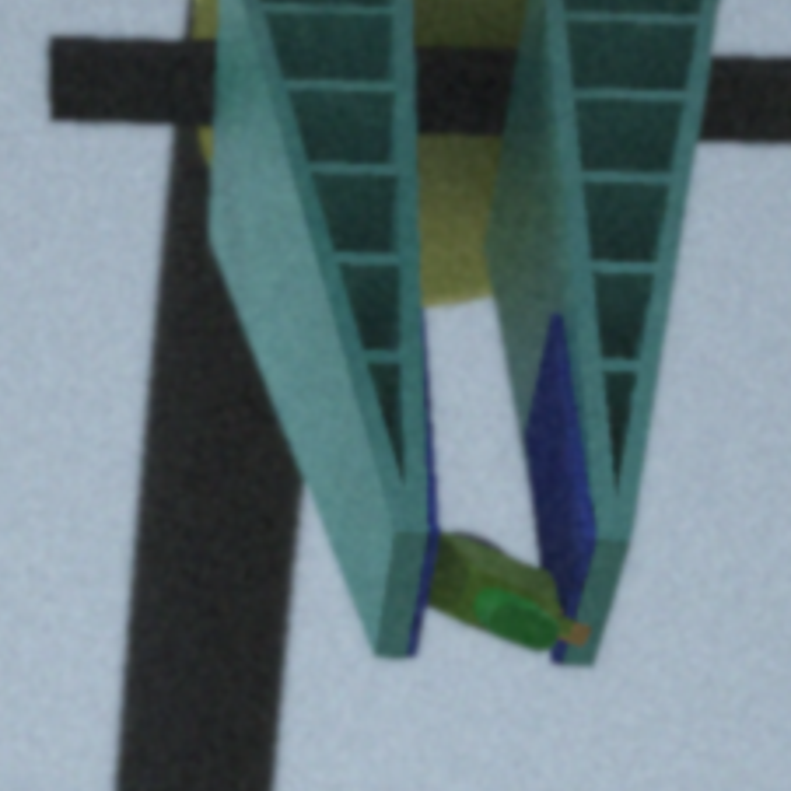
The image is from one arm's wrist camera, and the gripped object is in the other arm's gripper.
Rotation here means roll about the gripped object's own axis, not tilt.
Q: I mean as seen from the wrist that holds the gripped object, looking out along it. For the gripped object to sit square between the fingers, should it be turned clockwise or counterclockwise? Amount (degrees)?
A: 18 degrees clockwise
